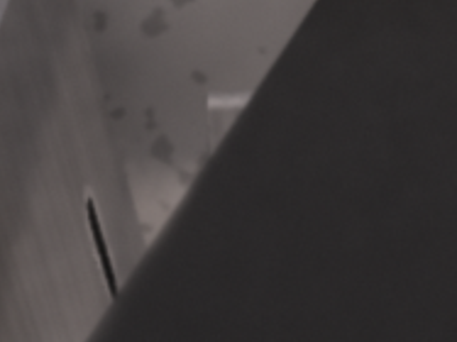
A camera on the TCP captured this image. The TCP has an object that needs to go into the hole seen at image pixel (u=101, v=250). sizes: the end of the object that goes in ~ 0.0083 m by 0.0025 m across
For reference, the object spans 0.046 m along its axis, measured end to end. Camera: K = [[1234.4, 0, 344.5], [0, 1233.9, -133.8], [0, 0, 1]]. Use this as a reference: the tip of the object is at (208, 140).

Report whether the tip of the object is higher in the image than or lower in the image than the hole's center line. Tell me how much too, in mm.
6.2 mm higher
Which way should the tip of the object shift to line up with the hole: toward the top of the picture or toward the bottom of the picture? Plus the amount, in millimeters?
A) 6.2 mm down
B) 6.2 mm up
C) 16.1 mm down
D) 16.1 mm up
A
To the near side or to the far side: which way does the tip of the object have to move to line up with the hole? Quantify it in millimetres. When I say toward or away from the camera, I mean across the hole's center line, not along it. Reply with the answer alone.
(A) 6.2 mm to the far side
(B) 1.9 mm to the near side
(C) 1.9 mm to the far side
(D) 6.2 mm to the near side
D
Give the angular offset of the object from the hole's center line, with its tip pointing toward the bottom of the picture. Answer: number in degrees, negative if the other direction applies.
-11
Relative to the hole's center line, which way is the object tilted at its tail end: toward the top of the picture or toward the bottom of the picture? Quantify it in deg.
11° down
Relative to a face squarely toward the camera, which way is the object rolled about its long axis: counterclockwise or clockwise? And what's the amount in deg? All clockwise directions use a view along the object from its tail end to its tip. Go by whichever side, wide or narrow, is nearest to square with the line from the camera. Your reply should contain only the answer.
30° counterclockwise
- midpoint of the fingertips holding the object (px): (392, 108)
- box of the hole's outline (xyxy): [86, 198, 116, 303]
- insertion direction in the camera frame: [-0.98, 0.21, -0.04]
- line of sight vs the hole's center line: 78°
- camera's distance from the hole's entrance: 9.5 cm
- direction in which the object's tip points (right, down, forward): [-1.00, 0.02, 0.01]
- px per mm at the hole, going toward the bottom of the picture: 14.3
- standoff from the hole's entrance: 8.3 mm
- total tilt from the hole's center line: 11°
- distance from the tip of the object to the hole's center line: 8.7 mm
